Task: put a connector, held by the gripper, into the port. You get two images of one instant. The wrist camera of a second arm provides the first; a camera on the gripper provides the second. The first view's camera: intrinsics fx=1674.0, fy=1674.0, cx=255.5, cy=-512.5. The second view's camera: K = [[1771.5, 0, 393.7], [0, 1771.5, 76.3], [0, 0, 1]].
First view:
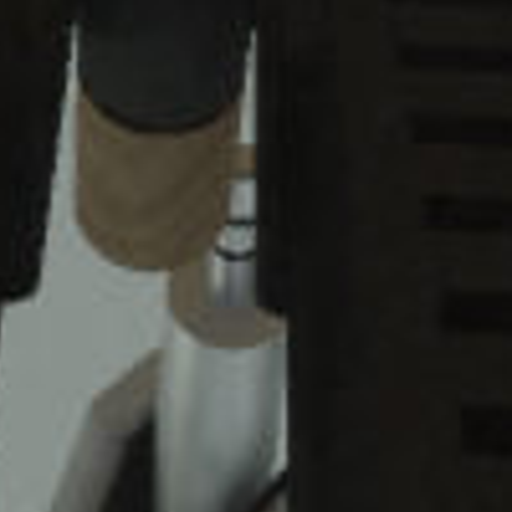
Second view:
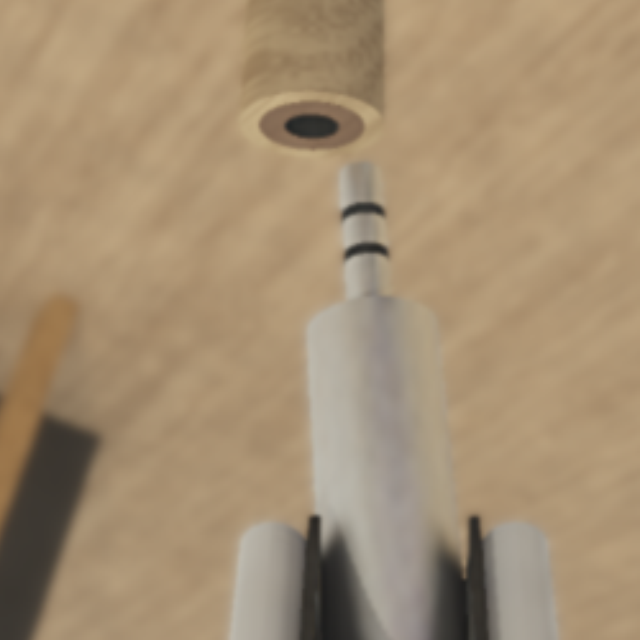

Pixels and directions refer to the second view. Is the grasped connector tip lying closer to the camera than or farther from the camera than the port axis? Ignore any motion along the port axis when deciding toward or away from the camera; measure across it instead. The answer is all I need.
farther

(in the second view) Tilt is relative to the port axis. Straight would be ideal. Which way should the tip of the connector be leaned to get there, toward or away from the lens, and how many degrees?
Toward the lens, 7°

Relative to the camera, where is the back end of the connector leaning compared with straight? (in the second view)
Toward the camera

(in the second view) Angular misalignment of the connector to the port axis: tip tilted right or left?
left

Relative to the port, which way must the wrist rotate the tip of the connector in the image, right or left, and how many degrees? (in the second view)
Right, 4 degrees
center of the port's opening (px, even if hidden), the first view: (152,197)
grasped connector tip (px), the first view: (244,156)
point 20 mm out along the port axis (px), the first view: (141,350)
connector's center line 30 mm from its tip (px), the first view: (216,429)
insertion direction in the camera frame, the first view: [0.08, -0.82, -0.57]
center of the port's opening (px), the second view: (311,126)
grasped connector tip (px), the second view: (359,168)
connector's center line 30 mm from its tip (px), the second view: (388,538)
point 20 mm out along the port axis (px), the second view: (305,383)
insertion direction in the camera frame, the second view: [0.00, -0.88, 0.48]
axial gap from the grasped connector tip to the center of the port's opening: 0.3 mm
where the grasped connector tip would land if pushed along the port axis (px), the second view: (359,164)
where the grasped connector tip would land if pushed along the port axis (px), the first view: (244,153)

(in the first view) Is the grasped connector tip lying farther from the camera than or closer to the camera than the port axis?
farther

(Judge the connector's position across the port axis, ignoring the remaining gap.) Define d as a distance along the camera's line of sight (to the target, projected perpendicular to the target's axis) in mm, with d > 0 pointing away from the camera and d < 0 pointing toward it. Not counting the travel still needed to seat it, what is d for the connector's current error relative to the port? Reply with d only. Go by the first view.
4.0
